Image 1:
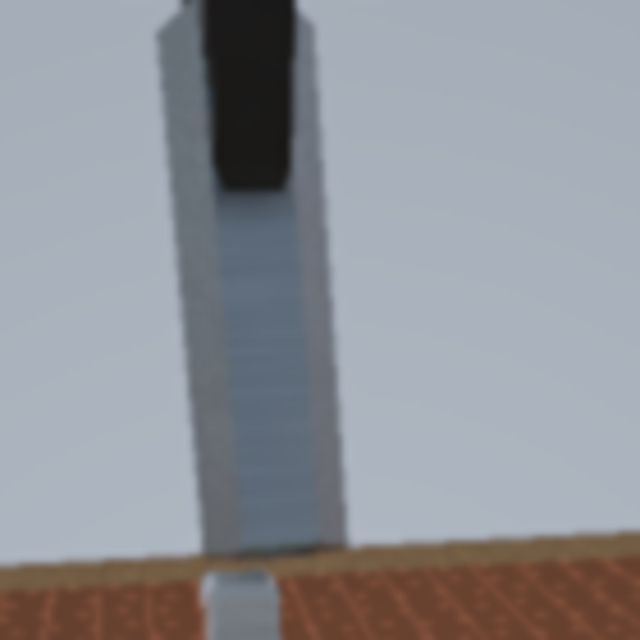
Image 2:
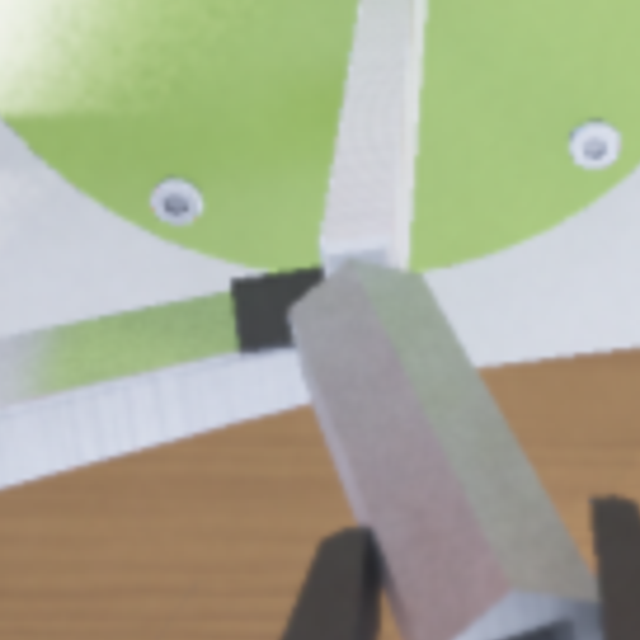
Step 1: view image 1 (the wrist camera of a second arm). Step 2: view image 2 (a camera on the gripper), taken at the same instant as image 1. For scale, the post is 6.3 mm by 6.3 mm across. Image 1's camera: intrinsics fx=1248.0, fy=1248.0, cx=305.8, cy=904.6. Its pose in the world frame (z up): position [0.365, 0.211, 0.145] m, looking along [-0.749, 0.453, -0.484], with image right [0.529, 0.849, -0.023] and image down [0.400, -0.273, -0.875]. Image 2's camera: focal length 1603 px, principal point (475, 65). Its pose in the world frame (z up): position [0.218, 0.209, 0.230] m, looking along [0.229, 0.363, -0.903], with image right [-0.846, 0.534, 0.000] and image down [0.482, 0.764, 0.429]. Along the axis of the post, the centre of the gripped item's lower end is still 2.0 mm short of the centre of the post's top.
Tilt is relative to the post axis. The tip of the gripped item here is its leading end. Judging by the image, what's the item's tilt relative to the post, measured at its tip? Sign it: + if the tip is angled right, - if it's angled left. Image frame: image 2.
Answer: -16.7°

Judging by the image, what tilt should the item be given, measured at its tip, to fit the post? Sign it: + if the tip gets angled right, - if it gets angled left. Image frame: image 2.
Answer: 16.7°

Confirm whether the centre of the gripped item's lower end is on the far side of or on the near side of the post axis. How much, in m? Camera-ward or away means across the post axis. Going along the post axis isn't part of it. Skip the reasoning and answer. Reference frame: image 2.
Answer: 0.003 m to the far side

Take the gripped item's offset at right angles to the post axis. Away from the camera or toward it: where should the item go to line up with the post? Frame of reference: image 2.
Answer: Toward it

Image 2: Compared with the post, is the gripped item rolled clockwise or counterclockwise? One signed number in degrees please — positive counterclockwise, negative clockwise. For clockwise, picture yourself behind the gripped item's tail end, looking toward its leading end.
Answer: -1.6

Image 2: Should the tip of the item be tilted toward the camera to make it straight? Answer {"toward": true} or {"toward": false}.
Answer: {"toward": true}

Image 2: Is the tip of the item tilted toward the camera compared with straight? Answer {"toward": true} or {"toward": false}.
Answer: {"toward": false}
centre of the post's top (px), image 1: (239, 577)
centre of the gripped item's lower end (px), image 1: (276, 554)
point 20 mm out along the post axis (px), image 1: (227, 335)
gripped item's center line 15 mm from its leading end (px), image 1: (262, 376)
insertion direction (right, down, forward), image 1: [0.02, 0.87, 0.48]
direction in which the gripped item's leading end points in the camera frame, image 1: [0.08, 0.98, 0.20]
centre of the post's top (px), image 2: (362, 275)
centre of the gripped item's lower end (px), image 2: (361, 323)
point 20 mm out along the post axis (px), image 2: (344, 427)
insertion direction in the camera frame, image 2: [0.00, -0.43, 0.90]
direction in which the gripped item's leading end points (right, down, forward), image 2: [-0.30, -0.36, 0.88]
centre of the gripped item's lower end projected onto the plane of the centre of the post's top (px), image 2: (362, 310)
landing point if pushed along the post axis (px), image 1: (277, 576)

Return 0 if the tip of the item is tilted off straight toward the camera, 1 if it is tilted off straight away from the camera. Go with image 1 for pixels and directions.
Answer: 0

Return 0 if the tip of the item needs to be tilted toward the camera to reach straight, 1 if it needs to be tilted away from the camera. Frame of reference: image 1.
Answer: 1
